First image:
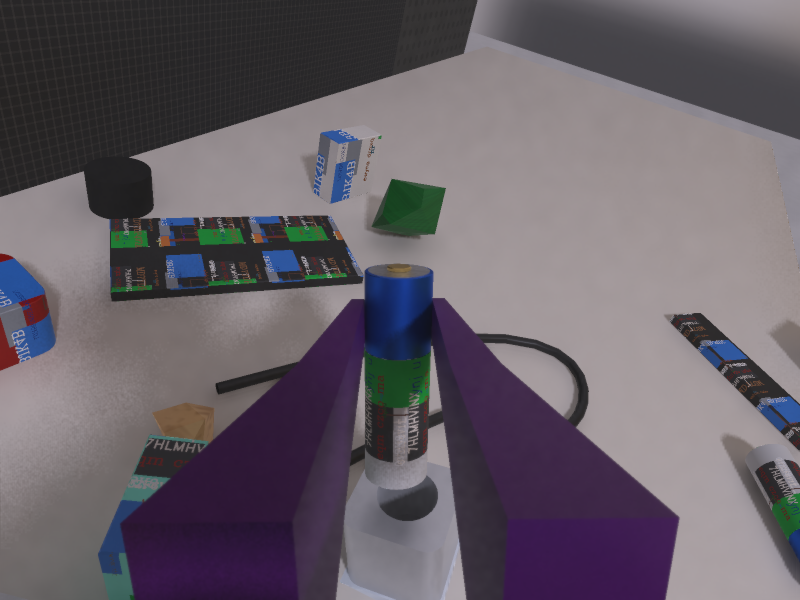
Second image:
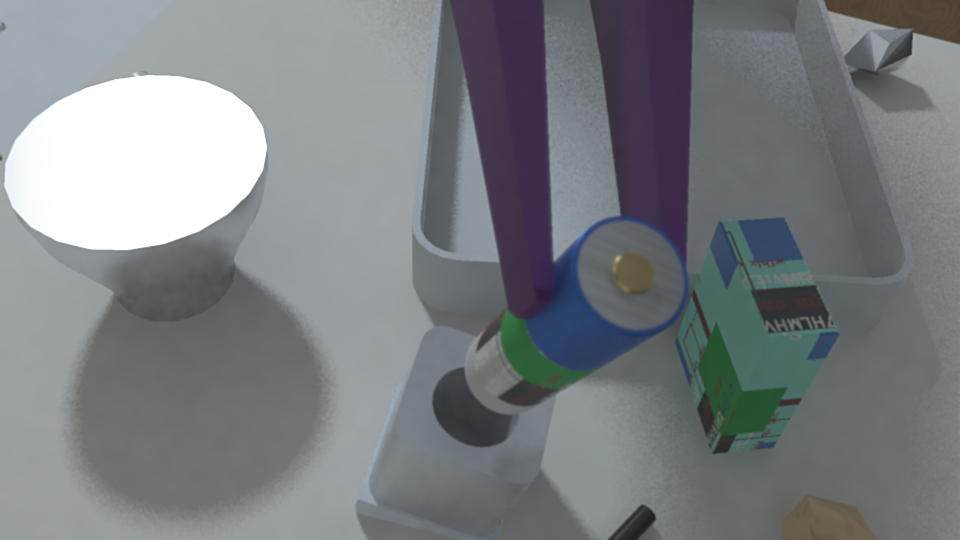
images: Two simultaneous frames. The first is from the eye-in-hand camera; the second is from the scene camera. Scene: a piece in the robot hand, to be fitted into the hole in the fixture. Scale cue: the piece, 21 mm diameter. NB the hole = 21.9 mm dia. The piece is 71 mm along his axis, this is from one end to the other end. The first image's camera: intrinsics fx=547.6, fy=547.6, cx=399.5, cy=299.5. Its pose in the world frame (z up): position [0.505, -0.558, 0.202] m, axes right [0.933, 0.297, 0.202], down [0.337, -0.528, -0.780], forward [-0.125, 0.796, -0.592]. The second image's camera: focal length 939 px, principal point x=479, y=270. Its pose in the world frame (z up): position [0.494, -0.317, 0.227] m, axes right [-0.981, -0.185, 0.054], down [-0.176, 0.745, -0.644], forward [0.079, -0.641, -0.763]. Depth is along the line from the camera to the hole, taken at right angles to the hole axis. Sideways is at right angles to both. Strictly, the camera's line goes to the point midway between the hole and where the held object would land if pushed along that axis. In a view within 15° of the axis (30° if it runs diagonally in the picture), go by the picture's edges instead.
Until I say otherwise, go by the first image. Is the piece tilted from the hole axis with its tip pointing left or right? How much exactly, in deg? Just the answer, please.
Left, 1°
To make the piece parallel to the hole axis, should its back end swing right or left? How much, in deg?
Left, 1°
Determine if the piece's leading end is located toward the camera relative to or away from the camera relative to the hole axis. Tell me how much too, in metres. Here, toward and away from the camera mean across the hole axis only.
Toward, 0.002 m
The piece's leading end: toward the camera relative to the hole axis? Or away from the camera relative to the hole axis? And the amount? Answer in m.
Toward, 0.002 m
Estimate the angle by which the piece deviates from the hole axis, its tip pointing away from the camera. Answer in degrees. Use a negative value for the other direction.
-17
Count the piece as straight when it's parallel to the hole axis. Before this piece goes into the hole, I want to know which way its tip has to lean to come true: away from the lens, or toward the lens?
Away from the lens
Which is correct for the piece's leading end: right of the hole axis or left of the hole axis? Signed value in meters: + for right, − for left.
-0.004
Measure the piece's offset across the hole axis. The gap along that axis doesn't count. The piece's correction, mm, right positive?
4 mm
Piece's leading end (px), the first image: x=395, y=471
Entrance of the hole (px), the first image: x=407, y=494
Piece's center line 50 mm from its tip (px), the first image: x=398, y=332
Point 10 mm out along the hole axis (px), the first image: x=407, y=475
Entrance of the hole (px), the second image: x=476, y=405
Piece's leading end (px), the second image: x=507, y=370
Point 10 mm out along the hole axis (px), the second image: x=487, y=385
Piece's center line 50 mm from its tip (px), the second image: x=587, y=308
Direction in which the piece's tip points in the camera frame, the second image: [-0.26, 0.32, 0.91]
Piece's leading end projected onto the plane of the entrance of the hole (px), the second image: x=491, y=399
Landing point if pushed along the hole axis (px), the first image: x=396, y=498
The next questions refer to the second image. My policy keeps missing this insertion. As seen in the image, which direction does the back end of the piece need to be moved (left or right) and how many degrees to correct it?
Left, 8 degrees
